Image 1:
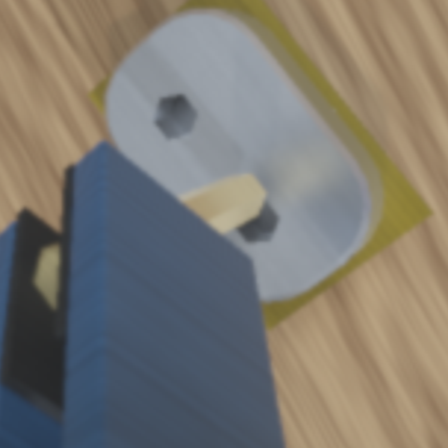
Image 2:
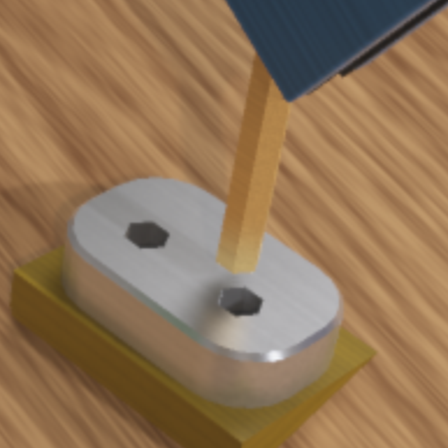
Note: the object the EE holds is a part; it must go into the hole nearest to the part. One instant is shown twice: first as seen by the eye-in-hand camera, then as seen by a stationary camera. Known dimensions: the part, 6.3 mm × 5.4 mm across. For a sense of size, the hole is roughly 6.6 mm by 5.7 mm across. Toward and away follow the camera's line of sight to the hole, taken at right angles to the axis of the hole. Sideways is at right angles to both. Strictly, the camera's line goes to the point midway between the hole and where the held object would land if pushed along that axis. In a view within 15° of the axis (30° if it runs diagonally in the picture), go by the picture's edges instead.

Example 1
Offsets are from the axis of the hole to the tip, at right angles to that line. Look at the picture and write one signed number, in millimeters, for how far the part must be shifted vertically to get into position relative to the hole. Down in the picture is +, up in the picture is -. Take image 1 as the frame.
+3.7 mm
